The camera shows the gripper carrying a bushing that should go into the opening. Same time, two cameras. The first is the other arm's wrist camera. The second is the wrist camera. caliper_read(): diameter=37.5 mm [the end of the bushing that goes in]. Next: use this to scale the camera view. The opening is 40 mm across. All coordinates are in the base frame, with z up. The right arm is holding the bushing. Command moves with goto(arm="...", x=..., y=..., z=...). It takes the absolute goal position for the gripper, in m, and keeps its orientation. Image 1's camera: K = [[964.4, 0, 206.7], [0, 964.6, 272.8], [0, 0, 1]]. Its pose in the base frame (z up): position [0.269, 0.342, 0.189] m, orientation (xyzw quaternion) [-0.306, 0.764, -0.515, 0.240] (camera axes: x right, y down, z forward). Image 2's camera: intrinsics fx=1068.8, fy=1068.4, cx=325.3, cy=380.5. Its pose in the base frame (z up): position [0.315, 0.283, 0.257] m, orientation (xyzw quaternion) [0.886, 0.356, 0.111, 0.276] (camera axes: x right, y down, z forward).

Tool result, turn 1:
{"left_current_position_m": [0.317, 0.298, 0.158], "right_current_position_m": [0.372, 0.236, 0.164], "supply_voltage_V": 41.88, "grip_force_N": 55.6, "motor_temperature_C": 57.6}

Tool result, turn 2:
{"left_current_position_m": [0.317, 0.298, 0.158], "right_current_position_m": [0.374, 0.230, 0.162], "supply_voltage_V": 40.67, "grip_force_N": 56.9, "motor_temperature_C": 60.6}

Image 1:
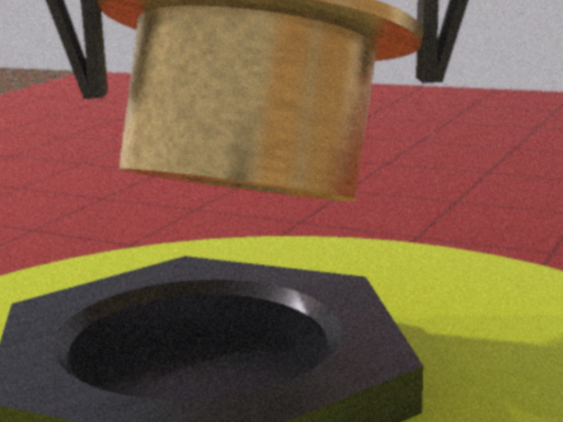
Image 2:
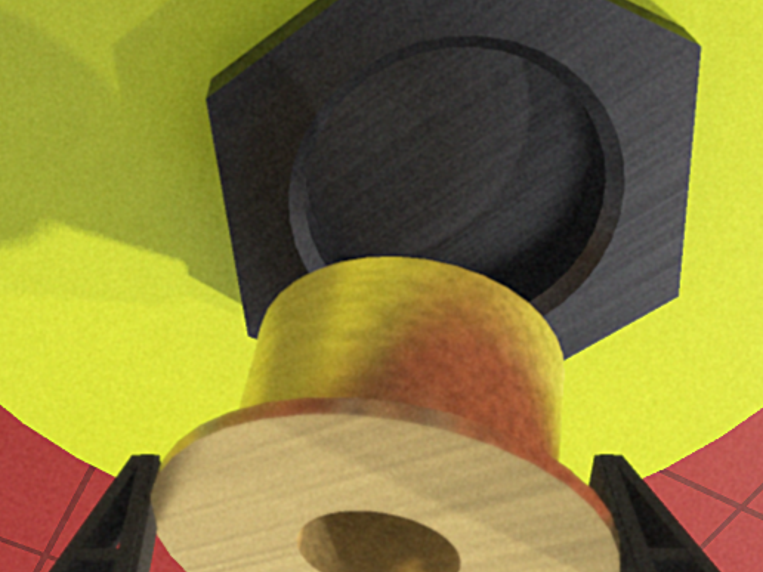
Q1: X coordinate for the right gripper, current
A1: 0.374
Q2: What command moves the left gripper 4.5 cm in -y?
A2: goto(arm="left", x=0.317, y=0.253, z=0.158)
